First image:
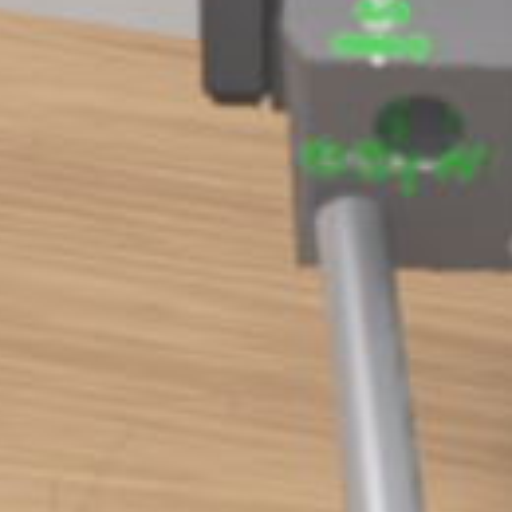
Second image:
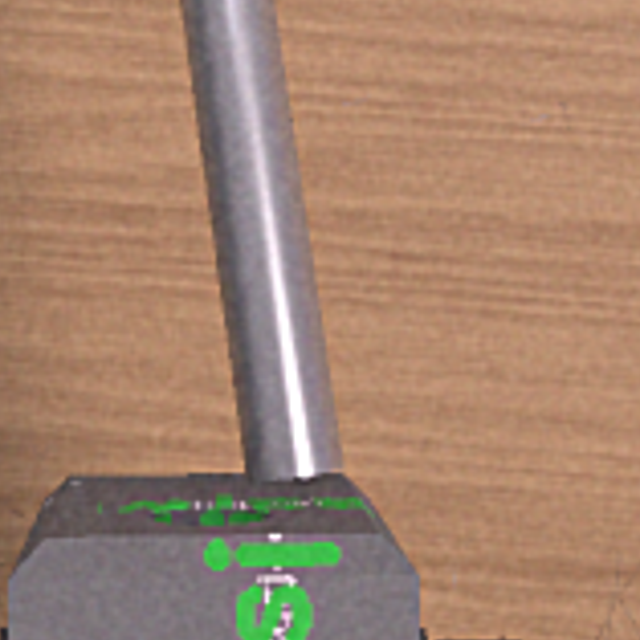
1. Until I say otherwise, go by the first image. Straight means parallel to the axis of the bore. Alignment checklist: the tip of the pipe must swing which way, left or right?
right
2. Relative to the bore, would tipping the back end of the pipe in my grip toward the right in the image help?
No
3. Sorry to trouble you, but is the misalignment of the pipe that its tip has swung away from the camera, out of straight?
No
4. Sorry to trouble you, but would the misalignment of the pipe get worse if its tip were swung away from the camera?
No
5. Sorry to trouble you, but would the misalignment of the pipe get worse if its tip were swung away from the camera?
No
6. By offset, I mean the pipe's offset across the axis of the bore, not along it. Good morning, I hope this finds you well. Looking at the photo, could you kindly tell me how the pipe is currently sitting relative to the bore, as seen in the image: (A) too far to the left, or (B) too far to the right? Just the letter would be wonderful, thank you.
A
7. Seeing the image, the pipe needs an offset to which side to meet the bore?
The right
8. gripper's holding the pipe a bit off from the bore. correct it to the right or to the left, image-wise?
to the right
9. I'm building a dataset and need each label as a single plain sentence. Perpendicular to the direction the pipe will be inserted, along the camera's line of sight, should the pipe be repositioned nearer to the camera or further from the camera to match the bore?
It should be repositioned nearer to the camera.
